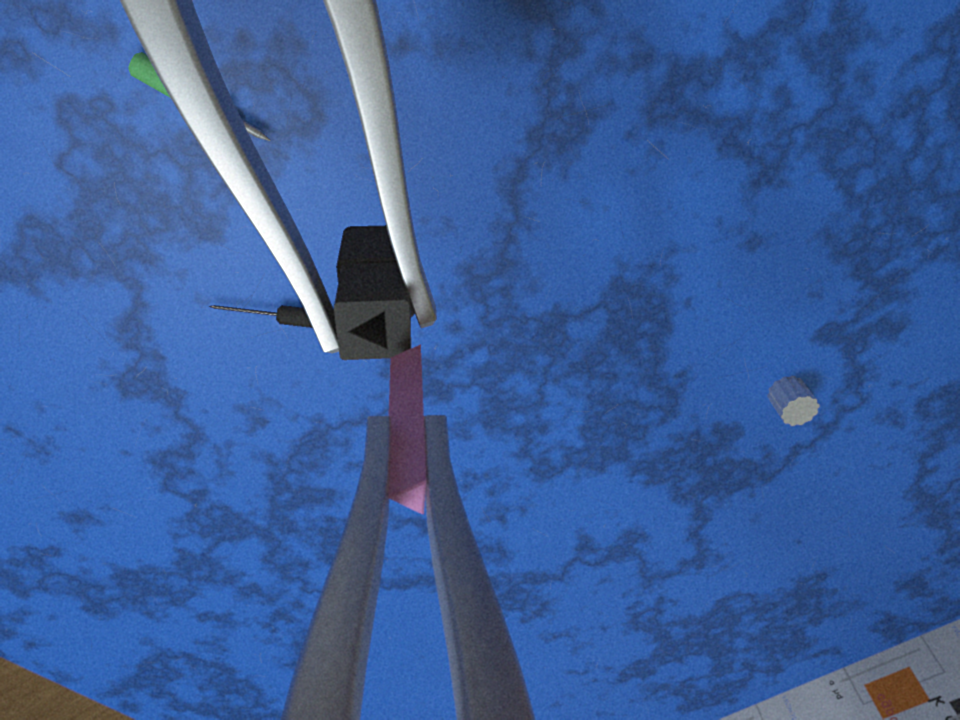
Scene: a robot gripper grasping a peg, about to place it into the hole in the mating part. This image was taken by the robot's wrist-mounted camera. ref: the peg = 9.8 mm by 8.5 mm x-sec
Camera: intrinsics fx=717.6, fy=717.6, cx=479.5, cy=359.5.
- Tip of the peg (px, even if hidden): (410, 357)
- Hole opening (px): (373, 330)
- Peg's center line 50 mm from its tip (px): (411, 466)
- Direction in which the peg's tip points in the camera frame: [-0.09, -0.51, 0.86]
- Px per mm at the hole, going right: 3.5
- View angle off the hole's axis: 29°
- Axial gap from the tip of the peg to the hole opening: 3 mm
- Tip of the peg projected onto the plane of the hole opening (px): (410, 352)
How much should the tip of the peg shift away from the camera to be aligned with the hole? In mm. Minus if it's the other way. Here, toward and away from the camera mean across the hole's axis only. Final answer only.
-7
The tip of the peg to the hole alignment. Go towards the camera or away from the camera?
Towards
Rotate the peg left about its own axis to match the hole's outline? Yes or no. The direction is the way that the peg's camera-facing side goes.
Yes
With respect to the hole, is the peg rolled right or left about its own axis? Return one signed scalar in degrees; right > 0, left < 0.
5
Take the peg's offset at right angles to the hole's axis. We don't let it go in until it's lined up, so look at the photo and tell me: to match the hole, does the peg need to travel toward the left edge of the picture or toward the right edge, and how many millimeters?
Toward the left edge, 11 mm
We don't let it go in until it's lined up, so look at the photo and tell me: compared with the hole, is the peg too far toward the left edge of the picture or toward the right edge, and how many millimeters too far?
Toward the right edge, 11 mm
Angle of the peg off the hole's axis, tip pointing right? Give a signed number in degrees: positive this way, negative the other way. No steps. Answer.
0
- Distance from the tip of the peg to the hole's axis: 13 mm
